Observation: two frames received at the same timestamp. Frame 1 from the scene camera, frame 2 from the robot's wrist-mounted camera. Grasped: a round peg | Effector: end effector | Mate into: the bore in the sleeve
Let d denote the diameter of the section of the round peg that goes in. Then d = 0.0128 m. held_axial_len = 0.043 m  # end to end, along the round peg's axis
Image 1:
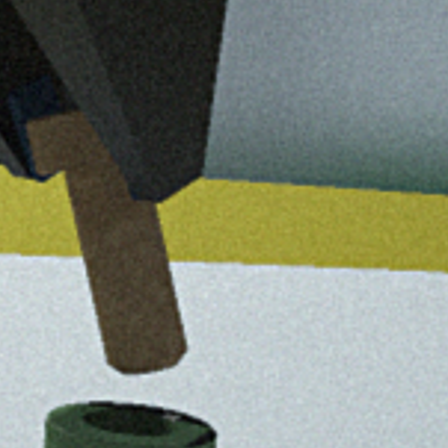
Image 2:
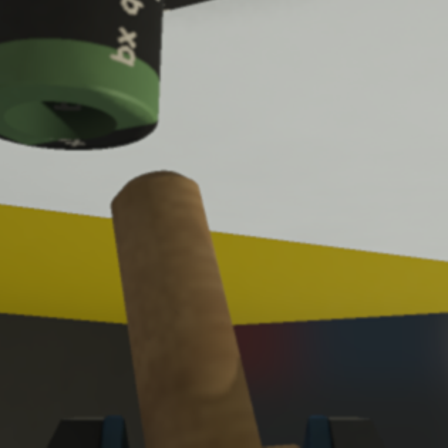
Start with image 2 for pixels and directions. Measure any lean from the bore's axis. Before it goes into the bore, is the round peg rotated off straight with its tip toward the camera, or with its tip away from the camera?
It's rotated with its tip away from the camera.
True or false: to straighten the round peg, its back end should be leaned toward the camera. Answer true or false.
false
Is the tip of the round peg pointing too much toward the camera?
No
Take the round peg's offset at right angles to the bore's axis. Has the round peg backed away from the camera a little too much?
Yes
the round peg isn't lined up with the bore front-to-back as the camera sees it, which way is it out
back, away from the camera
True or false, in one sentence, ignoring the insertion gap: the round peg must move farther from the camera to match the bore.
False, it must not move farther from the camera.
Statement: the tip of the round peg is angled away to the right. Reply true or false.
false
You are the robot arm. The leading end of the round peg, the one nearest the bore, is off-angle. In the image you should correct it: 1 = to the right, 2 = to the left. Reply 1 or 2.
1
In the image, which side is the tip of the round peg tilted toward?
Left
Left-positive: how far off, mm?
-12.9 mm
